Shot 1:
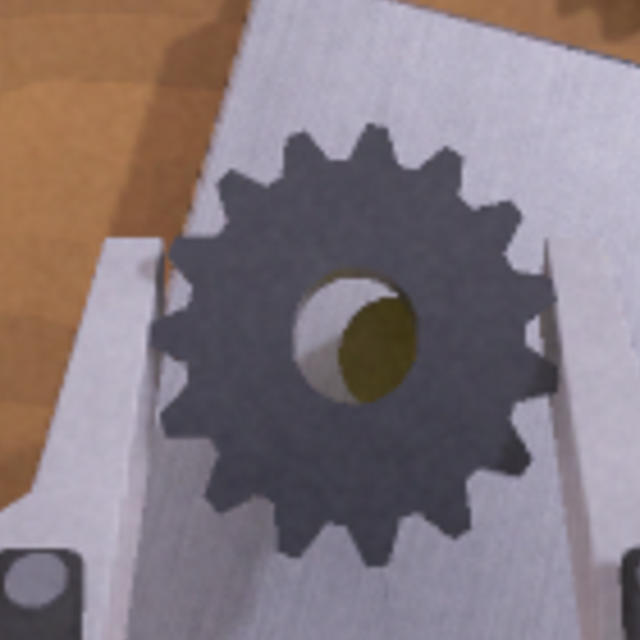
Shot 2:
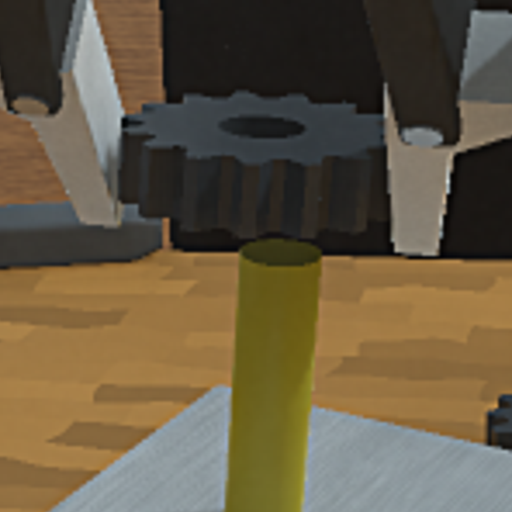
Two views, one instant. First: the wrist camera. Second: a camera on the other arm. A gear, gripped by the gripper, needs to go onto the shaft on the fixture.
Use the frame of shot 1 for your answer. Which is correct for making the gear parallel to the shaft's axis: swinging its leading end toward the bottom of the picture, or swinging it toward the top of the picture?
Up
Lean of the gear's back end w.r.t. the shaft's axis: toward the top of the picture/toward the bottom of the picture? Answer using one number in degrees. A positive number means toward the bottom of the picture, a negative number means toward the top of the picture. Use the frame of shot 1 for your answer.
-2
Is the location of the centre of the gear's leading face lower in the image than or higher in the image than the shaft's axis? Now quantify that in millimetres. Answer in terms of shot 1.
1.0 mm higher
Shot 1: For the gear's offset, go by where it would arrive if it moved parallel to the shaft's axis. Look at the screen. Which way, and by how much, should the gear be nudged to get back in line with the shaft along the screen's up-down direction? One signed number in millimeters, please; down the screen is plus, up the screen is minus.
+1.0 mm
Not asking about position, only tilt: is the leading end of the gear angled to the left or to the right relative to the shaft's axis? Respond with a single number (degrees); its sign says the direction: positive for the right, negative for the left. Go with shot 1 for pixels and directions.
0
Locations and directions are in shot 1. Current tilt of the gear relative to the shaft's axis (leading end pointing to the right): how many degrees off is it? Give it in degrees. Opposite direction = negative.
0
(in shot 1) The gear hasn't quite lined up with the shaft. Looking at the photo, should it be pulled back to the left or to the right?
It should be pulled back to the right.
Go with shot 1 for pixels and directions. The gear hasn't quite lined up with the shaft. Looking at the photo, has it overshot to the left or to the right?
It has overshot to the left.
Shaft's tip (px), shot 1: [393, 355]
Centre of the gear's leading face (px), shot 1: [354, 341]
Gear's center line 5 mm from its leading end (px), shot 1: [355, 338]
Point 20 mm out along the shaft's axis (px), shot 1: [398, 350]
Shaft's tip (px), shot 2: [280, 252]
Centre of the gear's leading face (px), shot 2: [256, 197]
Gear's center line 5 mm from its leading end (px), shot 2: [259, 161]
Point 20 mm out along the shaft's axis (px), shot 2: [290, 107]
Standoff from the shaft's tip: 7.0 mm
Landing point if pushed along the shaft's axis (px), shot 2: [253, 247]
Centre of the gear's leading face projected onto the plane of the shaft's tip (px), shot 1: [354, 343]
